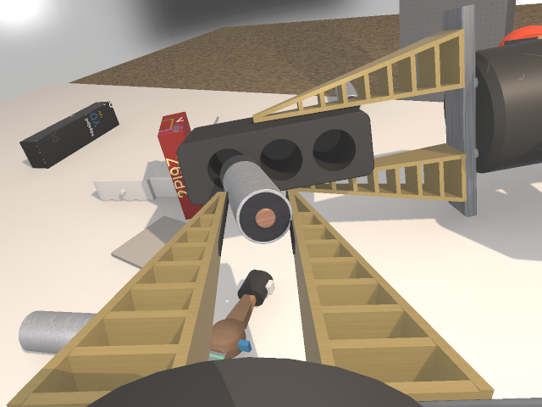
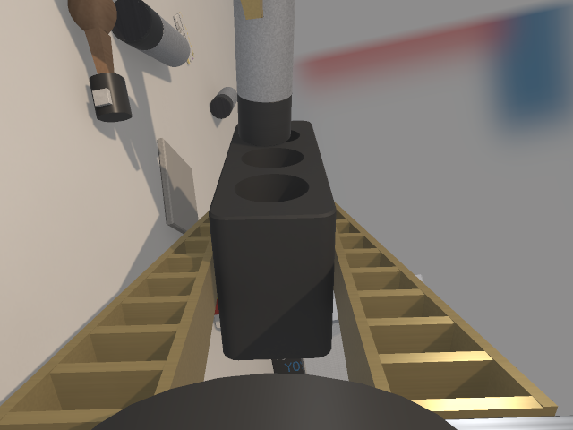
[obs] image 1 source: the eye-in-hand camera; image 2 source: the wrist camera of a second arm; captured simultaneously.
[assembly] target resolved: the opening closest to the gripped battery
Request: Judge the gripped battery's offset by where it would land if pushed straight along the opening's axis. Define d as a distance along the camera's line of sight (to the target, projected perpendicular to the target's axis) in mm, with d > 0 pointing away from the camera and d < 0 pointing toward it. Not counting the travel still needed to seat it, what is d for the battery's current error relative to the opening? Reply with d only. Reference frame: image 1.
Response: 0.7
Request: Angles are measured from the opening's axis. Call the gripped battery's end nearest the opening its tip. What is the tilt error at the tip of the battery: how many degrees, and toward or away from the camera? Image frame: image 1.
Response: 6° away from the camera
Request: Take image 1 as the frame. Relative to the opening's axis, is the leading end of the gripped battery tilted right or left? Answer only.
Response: left
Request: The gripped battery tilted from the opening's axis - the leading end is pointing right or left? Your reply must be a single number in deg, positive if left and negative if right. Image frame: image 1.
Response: 8
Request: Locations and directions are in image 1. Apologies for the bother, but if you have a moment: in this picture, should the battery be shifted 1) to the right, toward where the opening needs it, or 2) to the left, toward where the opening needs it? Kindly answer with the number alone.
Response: 2
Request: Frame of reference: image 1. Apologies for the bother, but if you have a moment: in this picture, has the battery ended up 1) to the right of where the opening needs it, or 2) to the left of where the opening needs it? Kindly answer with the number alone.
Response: 1
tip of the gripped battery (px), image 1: x=240, y=174
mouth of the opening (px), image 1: x=228, y=169
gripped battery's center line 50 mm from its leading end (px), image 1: x=257, y=204
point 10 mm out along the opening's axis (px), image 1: x=227, y=175
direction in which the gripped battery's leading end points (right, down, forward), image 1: [-0.19, -0.27, 0.94]
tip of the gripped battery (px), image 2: x=264, y=135
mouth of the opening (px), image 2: x=272, y=135
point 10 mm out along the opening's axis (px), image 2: x=272, y=108
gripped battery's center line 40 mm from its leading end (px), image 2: x=264, y=13
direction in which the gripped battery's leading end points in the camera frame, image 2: [-0.02, 0.81, 0.59]
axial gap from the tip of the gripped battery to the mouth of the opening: 1.6 mm
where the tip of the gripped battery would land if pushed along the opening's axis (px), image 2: x=265, y=139
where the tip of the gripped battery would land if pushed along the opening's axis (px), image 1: x=240, y=173
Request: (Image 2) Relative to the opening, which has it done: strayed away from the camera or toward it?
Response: toward
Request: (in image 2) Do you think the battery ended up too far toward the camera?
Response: Yes
